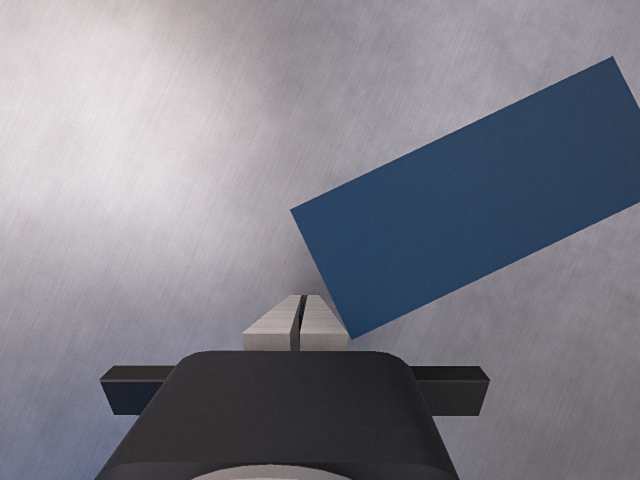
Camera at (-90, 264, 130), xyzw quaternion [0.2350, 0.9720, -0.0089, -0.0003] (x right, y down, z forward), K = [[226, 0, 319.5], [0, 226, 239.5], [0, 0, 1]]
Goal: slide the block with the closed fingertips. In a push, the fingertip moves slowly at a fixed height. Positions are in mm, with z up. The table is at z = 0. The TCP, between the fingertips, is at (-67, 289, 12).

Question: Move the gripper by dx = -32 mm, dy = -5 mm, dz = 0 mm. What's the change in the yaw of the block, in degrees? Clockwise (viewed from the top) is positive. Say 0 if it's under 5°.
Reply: 0

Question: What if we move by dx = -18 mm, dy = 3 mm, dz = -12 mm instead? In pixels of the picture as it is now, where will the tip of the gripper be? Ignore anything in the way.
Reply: (337, 290)

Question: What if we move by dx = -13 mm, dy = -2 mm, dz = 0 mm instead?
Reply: (325, 292)

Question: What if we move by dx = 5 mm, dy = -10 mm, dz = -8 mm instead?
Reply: (289, 291)

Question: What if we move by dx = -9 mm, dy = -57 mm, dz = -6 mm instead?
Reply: (272, 202)
